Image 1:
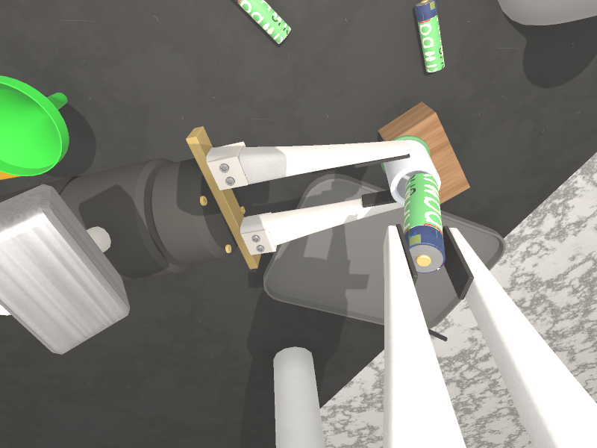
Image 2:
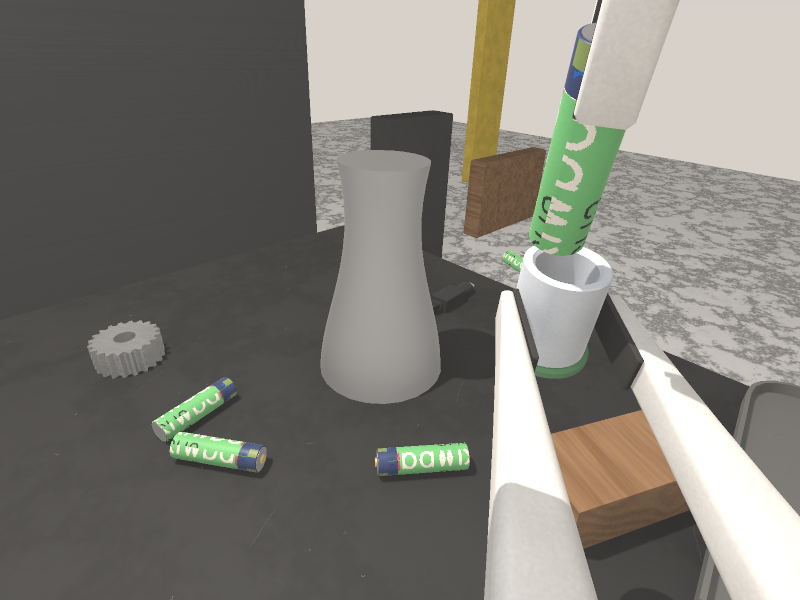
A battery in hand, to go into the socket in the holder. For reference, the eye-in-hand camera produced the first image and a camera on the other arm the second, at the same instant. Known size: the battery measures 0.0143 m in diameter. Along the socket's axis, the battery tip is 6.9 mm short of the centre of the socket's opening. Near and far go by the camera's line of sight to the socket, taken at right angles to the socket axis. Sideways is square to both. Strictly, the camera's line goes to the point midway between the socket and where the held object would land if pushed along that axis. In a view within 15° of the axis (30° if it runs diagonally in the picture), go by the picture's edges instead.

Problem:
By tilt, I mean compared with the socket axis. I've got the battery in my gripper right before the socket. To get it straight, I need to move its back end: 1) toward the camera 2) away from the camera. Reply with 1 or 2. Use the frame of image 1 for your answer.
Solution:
2

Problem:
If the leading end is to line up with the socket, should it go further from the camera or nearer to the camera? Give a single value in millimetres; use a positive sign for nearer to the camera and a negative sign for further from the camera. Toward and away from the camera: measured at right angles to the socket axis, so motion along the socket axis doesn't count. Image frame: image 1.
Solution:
-4

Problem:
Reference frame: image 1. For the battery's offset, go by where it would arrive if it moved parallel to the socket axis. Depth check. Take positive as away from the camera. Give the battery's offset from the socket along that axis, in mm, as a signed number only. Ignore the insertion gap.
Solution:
-4

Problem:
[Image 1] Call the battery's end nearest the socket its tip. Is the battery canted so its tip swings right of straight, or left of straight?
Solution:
Right

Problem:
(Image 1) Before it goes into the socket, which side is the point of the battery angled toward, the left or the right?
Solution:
It's angled toward the right.
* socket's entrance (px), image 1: x=415, y=187
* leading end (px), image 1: x=421, y=186
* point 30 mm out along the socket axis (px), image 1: x=429, y=225
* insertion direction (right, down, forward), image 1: [0.07, -0.61, 0.79]
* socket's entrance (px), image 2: x=568, y=263
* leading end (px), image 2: x=556, y=238
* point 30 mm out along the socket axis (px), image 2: x=601, y=156
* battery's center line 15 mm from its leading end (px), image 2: x=570, y=191
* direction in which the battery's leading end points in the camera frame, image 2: [0.02, 0.67, 0.74]
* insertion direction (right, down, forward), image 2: [-0.04, 0.79, 0.61]
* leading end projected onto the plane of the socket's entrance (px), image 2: x=550, y=259
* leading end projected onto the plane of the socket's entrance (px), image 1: x=418, y=178

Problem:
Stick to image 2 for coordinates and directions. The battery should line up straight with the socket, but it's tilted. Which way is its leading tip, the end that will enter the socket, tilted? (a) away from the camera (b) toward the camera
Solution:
a

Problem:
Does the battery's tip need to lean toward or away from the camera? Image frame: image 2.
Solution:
It needs to lean toward the camera.
